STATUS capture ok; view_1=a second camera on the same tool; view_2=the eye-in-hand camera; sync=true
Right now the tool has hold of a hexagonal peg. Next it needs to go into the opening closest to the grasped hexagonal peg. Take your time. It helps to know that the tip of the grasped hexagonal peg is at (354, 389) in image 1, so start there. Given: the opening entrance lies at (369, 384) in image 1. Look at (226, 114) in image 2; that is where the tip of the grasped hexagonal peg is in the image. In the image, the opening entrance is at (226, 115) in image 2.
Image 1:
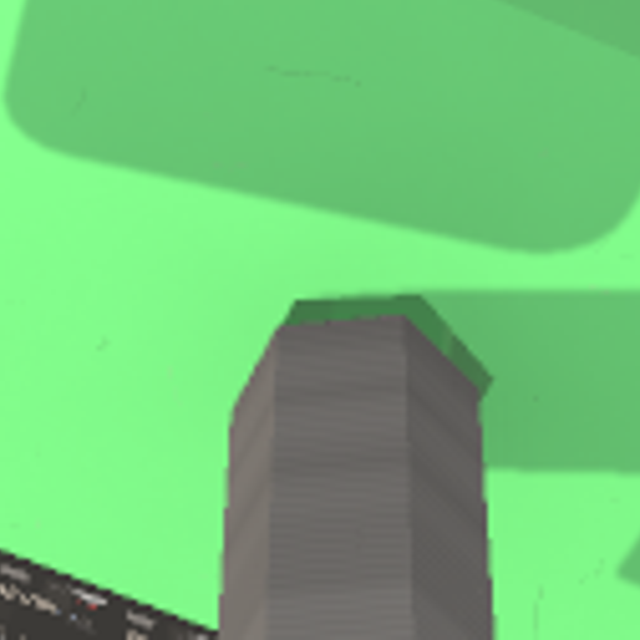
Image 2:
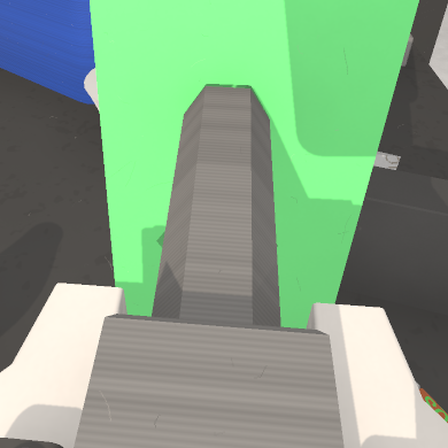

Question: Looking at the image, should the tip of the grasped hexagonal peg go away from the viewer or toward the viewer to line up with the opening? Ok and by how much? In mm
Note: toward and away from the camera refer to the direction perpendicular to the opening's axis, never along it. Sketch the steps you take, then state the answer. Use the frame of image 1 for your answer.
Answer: Image 1: tip at (354, 389), opening at (369, 384)
Image 2: tip at (226, 114), opening at (226, 115)
Let g be the gap along the axis, d the offset away from image 1's camera, and s the offset to the right in image 1
s ≈ -1.0 mm
In image 1 it looks 0.3 mm out along the axis: 0.69 g + 0.73 d = 0.3
In image 2 it looks 0.1 mm across the axis (right is positive): -0.96 d + 0.27 s = 0.1
Solving: g = 0.8 mm, d = -0.4 mm
Answer: away, 0.4 mm

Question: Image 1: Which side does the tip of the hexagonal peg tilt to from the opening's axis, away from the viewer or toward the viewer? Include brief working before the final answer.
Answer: If it were straight, the hexagonal peg would be seen about 44° from end-on
It's seen about 48° from end-on
Its back end leans 48 - 44 = 4° away from the viewer, so its tip points toward the viewer
Answer: toward

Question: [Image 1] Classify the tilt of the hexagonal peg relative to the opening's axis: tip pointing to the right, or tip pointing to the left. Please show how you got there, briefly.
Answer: Tip at (354, 389)
10 mm back along its center line: (354, 515)
If it were straight, that would be at (346, 505)
The difference has a component of 9.1 px to the right
At about 15.65 px/mm, that's 9.1 / 15.65 = 0.6 mm
Its back end leans asin(0.6 / 10) = 3° that way, so its tip points to the left
Answer: left
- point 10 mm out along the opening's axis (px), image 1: (361, 500)
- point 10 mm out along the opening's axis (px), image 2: (227, 147)
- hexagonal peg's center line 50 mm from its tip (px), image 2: (212, 384)
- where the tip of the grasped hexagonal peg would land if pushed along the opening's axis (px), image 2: (226, 111)
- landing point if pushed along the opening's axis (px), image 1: (355, 379)

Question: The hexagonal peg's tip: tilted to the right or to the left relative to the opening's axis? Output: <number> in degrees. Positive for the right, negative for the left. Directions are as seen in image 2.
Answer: 3

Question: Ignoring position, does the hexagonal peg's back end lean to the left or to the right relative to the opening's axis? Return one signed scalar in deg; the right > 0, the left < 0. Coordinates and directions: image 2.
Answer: -3
